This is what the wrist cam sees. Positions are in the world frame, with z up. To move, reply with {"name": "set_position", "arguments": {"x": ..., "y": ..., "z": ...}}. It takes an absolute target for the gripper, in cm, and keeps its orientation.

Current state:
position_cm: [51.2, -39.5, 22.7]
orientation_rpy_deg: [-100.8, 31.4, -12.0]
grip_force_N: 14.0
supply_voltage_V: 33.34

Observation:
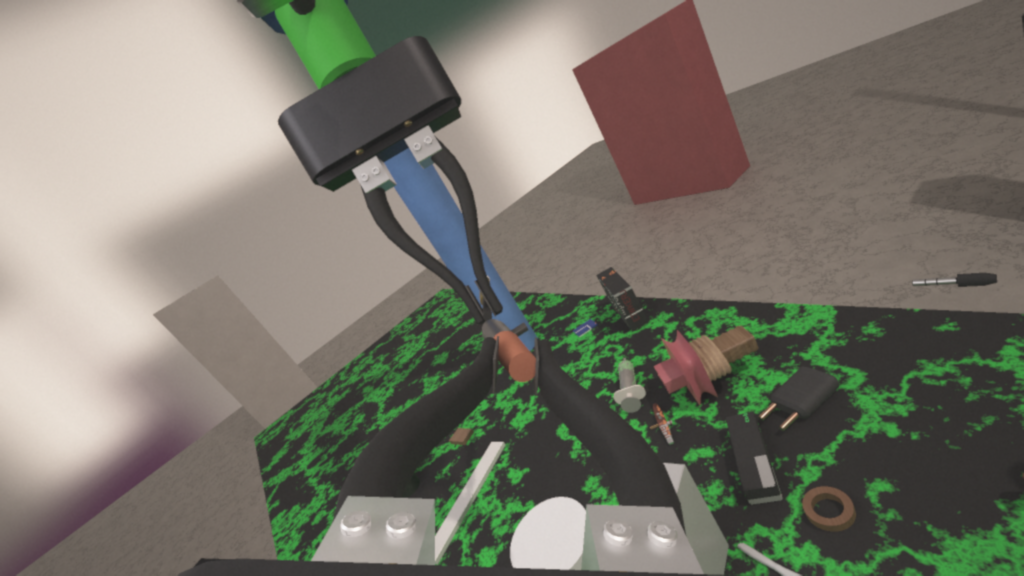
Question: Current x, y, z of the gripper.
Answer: [51.2, -39.5, 22.7]

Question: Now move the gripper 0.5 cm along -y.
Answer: {"name": "set_position", "arguments": {"x": 51.2, "y": -40.0, "z": 22.7}}
